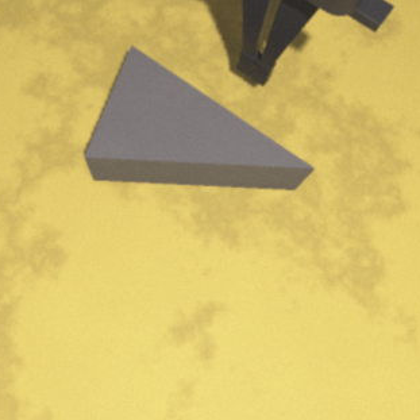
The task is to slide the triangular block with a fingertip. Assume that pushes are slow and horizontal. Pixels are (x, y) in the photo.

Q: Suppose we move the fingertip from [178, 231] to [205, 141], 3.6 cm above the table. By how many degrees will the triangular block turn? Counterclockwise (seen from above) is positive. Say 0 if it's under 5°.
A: 20
